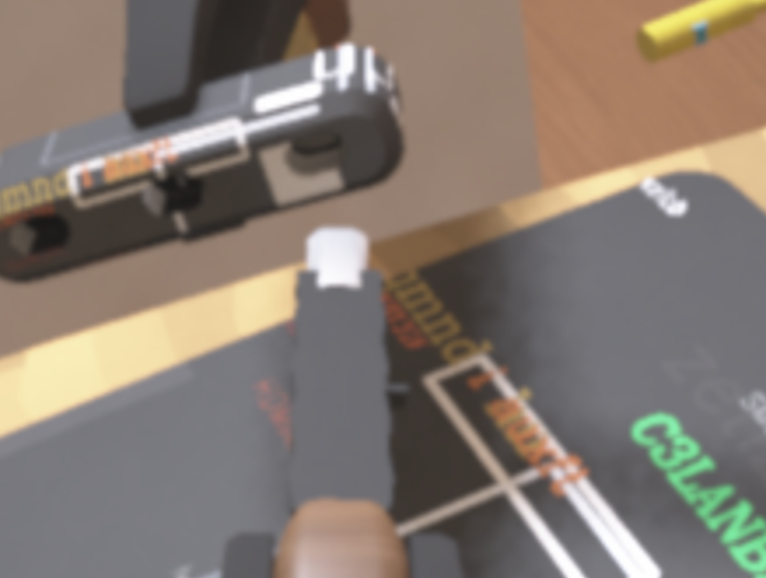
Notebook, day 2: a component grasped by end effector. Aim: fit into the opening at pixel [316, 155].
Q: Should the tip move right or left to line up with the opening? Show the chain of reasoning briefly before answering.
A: Tip at [338, 243], opening at [316, 155]
Gap along the axis ≈ 8.1 mm
Pushed straight in, it lands at [338, 211]
Its miss has a component of 23.1 px right
Scale that way ≈ 8.62 px/mm
Offset = 23.1 / 8.62 = 2.7 mm
So: left

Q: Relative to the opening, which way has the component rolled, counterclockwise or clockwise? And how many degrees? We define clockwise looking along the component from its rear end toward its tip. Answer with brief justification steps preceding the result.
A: Across its tip, its midline runs from [309, 243] to [367, 244]
Matched to the opening, that would run from [310, 250] to [365, 236]
So it's rolled about 18° clockwise
So: 18° clockwise

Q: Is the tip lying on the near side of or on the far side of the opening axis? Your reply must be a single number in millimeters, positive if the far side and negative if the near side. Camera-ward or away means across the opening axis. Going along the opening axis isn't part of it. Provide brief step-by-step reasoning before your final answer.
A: Tip at [338, 243], opening at [316, 155]
Gap along the axis ≈ 8.1 mm
Pushed straight in, it lands at [338, 211]
Its miss has a component of 56.2 px to the far side
Scale that way ≈ 7.74 px/mm
Offset = 56.2 / 7.74 = 7.3 mm
So: +7.3

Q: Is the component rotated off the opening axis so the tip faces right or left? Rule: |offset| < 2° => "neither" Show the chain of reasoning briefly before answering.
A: Tip at [338, 243]
50 mm back along its center line: [341, 559]
If it were straight, that would be at [336, 513]
The difference has a component of 5.5 px right
At about 11.42 px/mm, that's 5.5 / 11.42 = 0.5 mm
Its rear end leans asin(0.5 / 50) = 1° that way, so its tip points left
So: neither

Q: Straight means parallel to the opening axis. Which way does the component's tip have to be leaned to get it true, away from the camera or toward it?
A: Away
